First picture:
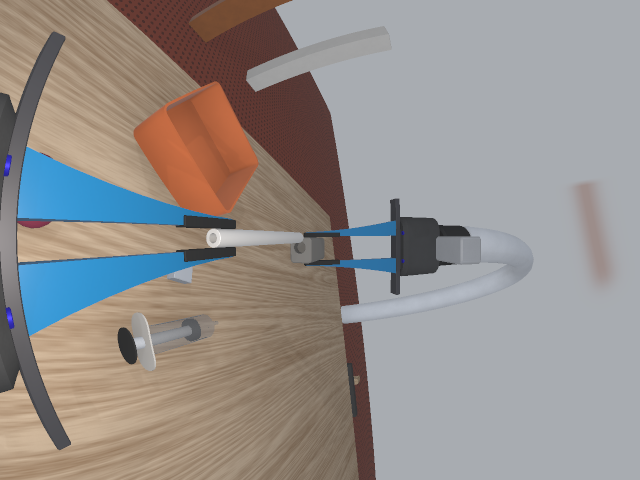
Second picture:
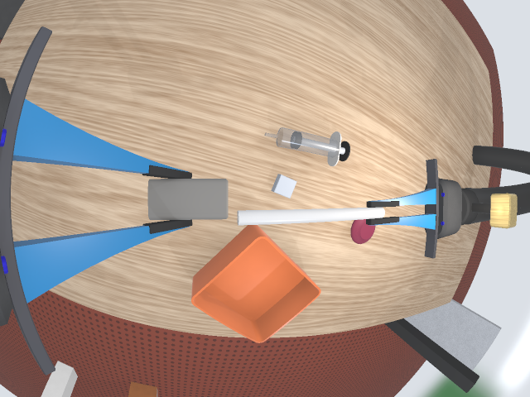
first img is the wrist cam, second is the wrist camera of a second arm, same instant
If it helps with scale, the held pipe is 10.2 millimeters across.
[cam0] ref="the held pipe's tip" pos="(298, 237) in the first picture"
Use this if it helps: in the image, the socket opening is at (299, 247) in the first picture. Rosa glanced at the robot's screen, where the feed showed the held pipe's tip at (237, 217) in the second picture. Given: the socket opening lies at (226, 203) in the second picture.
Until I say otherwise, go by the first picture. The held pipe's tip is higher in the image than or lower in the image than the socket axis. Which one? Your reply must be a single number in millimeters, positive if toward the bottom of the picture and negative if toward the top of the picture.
-9.9
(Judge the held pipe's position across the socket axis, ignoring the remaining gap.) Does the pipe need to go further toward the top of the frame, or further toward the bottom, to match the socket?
Further toward the bottom
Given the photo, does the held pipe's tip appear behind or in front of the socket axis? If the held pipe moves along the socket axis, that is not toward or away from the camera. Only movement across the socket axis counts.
in front
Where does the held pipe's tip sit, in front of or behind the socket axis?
in front
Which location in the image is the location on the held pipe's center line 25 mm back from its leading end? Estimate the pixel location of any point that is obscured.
(288, 237)
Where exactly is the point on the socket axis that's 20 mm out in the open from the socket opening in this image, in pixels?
(292, 248)
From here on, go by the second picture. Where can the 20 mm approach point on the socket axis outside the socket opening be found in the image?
(255, 202)
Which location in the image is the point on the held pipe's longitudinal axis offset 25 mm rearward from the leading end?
(273, 217)
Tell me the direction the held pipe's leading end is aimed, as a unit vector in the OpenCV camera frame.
[-0.97, 0.00, -0.26]
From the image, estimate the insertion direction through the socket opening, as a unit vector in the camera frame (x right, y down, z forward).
[-0.97, 0.01, -0.26]
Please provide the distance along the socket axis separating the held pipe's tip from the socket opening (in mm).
7.2
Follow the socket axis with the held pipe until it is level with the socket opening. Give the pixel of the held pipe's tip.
(227, 218)
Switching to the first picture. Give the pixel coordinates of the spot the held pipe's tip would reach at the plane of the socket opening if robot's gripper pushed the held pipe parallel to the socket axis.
(301, 237)
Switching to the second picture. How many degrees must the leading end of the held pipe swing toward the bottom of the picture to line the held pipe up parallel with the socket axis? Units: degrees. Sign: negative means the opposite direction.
0
